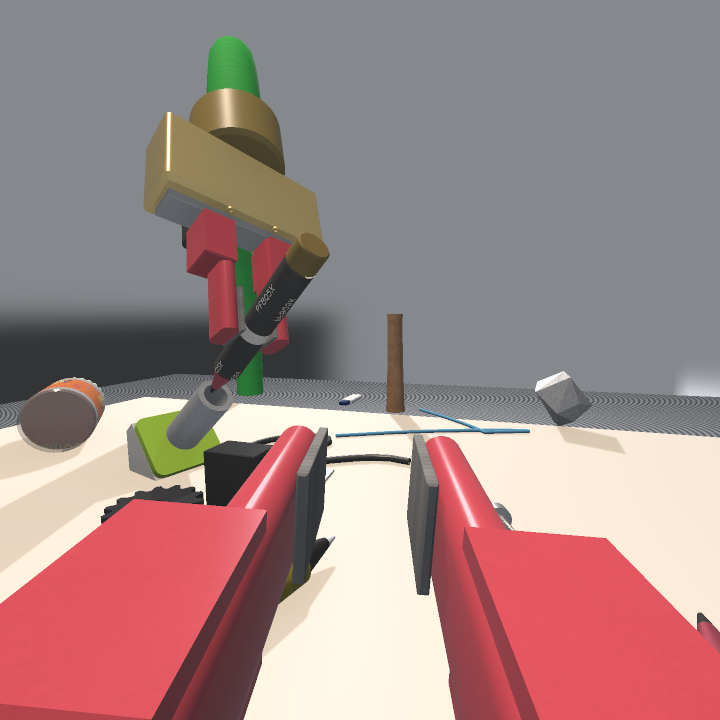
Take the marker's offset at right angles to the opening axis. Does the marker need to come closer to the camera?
No.
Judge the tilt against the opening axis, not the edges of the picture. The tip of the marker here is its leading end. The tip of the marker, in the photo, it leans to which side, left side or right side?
right
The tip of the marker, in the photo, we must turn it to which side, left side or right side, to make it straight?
left
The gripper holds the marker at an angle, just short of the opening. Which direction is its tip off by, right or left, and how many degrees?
Right, 2 degrees
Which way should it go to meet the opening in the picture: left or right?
Right
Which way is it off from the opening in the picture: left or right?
Left
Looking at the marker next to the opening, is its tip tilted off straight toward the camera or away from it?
Its tip is tilted off away from the camera.
